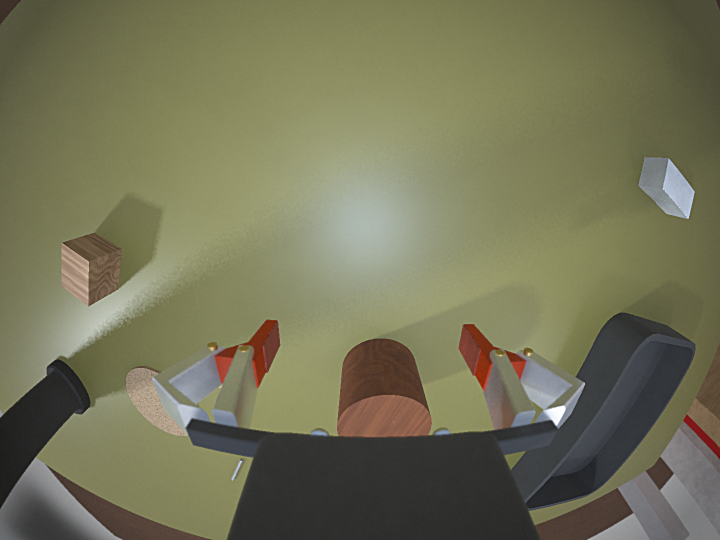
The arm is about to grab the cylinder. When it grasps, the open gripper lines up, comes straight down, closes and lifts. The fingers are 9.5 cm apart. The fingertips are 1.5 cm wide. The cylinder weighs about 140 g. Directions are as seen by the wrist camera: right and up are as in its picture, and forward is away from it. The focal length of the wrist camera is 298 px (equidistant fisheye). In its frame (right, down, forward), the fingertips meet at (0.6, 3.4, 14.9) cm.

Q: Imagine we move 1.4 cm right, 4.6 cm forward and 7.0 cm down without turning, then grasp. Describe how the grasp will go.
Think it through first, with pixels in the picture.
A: Open fingertips: (321, 413) and (451, 412)
Their height above the table: 5.5 cm
Way in: clear.
The fingers overlap it by 1.5 cm from their tips.
Width at the pads: 6.3 cm
Once gripped, the pads press on it head-on.
Weight: about 140 g
Center of mass: (381, 396), 0.1 cm horizontally from the middle of where it's gripped
The pads can hold that.
Answer: It's held firmly, and lifts cleanly.

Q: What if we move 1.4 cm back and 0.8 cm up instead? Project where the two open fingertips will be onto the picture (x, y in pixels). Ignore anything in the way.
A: (270, 321) and (470, 326)

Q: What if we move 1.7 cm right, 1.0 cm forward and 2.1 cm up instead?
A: (313, 291) and (483, 294)

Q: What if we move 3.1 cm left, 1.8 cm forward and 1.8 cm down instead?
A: (240, 352) and (398, 360)

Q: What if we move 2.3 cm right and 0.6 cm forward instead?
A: (323, 331) and (493, 332)
